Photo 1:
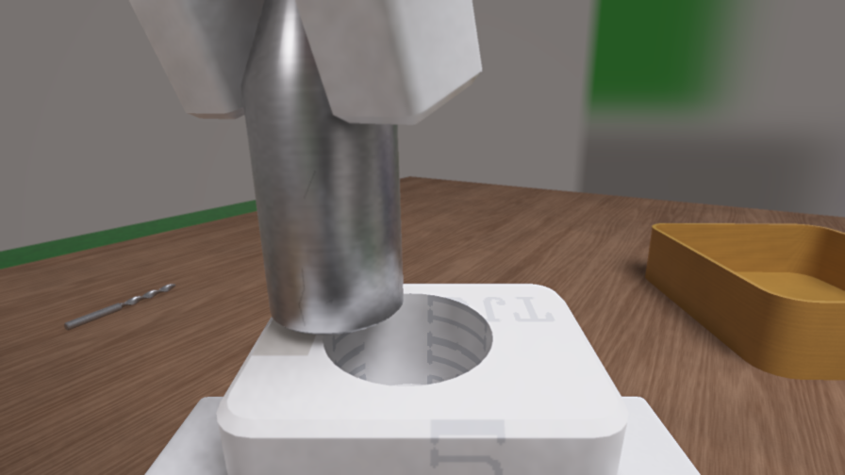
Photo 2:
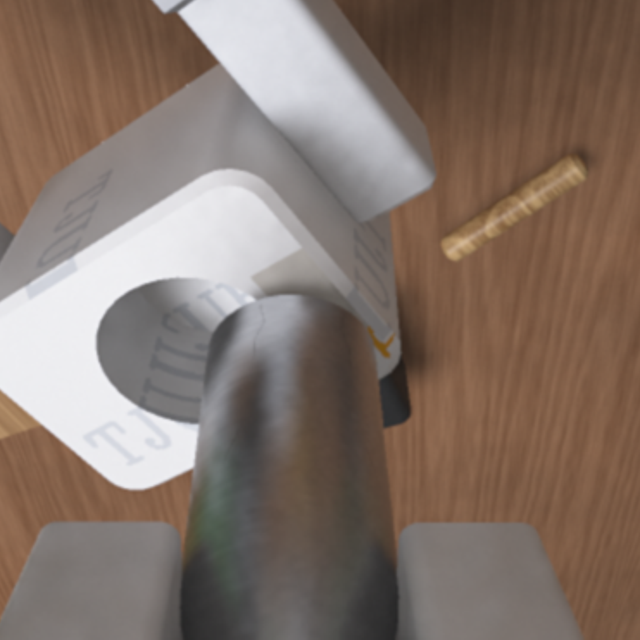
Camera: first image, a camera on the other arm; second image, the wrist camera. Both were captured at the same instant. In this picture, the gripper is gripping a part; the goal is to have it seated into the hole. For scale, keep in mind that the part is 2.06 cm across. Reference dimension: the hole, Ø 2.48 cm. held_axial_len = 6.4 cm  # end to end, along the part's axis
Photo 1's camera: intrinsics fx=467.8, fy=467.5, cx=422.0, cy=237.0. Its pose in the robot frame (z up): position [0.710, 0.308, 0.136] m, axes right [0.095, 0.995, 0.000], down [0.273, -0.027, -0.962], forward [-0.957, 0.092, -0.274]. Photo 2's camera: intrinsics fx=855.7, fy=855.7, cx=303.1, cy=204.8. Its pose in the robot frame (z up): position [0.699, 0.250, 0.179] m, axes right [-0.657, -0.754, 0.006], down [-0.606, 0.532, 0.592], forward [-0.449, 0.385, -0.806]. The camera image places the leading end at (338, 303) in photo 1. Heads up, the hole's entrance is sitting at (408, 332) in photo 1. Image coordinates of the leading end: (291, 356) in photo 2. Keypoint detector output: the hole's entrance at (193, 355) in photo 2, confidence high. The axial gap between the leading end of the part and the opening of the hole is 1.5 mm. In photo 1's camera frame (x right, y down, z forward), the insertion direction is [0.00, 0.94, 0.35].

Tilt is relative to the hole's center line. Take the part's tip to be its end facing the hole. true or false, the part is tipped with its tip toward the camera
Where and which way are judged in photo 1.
true
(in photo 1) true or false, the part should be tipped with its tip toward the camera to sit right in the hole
false
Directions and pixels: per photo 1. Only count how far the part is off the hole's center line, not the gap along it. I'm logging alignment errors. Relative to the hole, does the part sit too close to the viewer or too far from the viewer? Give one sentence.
It sits too far from the viewer.
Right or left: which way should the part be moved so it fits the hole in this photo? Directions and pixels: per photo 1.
right
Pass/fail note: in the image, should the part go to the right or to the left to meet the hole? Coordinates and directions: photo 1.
To the right
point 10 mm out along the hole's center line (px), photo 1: (407, 270)
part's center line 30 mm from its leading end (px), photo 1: (322, 106)
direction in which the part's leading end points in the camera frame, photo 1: [0.02, 0.95, 0.30]
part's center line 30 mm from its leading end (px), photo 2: (289, 582)
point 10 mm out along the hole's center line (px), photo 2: (180, 414)
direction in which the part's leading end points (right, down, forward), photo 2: [-0.01, -0.57, 0.82]
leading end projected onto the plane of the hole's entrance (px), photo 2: (292, 347)
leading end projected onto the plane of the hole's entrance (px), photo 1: (339, 312)
